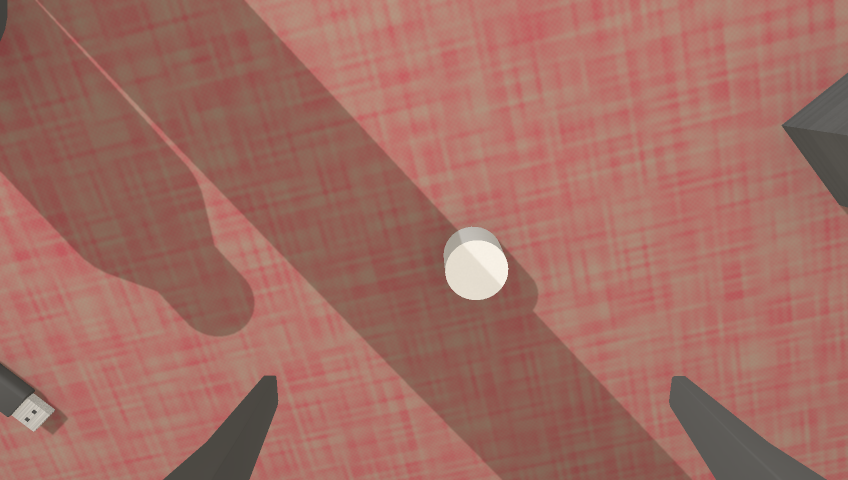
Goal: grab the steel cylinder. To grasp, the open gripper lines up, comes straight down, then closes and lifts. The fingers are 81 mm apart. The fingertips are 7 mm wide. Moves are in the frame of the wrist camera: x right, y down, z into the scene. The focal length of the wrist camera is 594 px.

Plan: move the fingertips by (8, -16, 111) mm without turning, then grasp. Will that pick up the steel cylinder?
Yes.

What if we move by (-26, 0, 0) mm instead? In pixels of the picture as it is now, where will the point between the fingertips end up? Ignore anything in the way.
(347, 389)

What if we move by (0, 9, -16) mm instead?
(481, 461)

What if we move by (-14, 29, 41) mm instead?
(409, 456)
